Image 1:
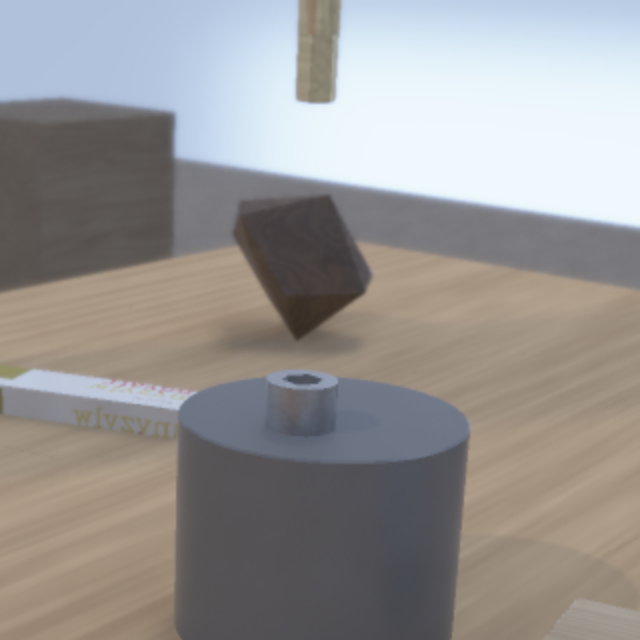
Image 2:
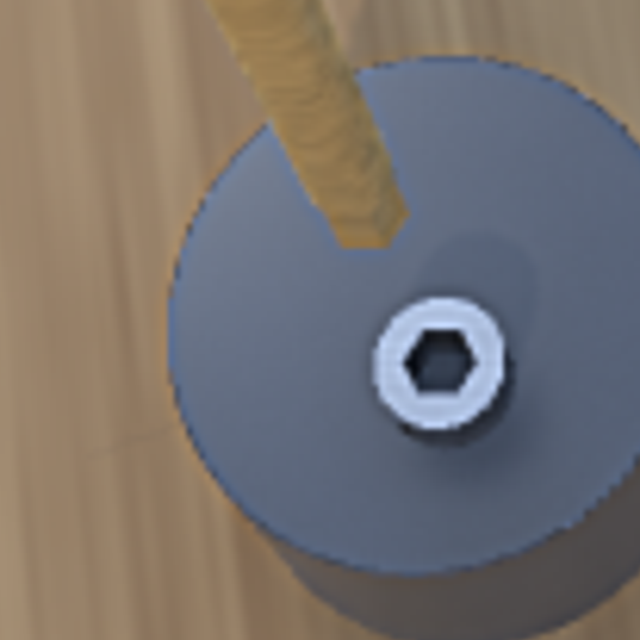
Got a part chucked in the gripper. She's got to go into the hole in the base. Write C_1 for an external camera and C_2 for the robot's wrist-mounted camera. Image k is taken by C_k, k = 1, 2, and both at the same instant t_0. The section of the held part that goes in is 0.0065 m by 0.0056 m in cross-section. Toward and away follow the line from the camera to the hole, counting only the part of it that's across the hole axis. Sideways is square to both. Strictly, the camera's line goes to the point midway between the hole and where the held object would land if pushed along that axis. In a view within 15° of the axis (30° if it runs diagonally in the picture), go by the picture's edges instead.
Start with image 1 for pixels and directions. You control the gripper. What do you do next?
It's lined up and straight, so guide it straight in.

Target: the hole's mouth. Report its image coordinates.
(302, 379)

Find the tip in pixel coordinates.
(315, 102)

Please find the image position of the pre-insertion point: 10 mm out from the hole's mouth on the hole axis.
(305, 318)

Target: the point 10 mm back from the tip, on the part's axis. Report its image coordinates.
(318, 33)

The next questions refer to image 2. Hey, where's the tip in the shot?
(368, 215)

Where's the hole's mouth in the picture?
(439, 362)

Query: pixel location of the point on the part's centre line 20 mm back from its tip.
(328, 131)

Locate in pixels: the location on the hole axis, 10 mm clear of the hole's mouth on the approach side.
(425, 332)

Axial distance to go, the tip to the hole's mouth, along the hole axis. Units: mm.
44 mm

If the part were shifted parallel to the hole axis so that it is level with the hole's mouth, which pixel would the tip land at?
(438, 362)

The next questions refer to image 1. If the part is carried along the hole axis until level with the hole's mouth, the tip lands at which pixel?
(302, 379)
